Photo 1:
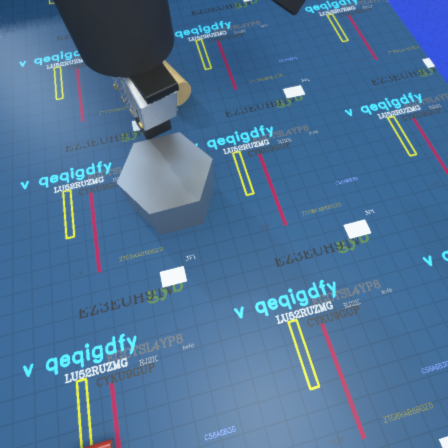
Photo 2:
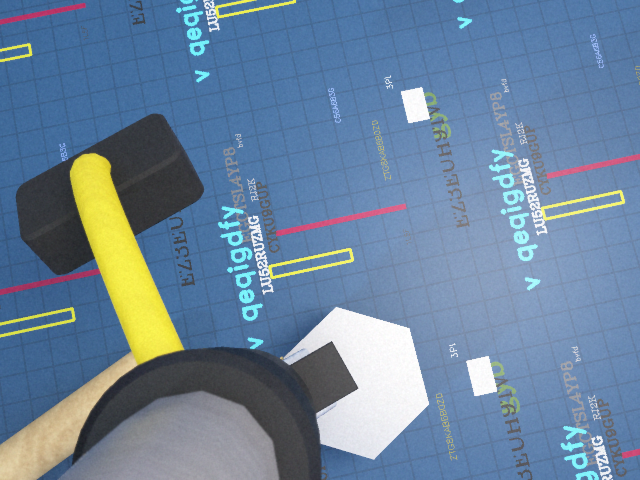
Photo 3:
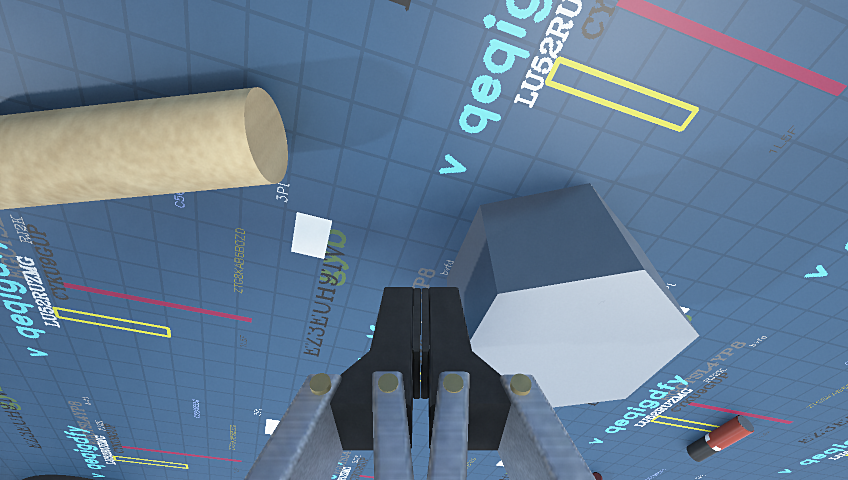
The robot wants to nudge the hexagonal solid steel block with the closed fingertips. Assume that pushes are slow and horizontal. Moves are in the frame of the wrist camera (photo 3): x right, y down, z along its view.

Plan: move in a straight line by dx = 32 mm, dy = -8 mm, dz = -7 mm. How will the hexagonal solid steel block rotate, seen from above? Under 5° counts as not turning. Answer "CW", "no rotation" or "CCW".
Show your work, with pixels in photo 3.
The push goes from (421, 313) to (529, 290).
In photo 3, it goes mostly right.
The center of mass is at (553, 302). Projected to the push's height, it's at (566, 341).
The push's line passes above the center of mass.
Pushing right, above the center of mass, turns it clockwise.
Answer: CW

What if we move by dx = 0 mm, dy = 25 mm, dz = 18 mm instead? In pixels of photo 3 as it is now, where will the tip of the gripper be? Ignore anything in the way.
(421, 374)

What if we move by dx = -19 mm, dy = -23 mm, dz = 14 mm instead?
(366, 238)

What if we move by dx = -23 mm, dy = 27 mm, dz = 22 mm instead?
(357, 377)

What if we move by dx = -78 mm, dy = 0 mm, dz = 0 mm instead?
(167, 313)

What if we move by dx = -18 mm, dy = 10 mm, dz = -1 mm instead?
(360, 347)

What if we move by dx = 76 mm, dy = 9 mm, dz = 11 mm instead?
(648, 333)

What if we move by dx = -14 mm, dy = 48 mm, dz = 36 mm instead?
(385, 418)
